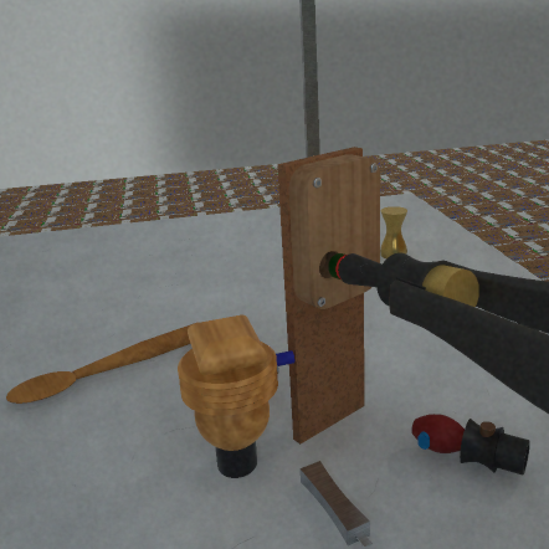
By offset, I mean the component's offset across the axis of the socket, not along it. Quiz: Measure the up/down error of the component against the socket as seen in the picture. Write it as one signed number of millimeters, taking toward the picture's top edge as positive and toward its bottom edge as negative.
+1.2 mm
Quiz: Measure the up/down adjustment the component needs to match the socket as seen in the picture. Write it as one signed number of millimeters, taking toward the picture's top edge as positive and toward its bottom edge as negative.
-1.2 mm
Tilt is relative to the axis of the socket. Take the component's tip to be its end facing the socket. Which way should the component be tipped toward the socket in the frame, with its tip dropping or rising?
rising
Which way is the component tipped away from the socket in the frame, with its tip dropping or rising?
dropping
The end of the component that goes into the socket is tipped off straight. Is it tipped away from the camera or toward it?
away
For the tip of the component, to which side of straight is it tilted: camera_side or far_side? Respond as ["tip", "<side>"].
["tip", "far_side"]
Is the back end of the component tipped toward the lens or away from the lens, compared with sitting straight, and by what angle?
Toward the lens, 10°
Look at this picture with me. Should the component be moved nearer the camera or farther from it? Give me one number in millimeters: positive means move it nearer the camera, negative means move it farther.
+1.6 mm
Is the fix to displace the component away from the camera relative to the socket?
No
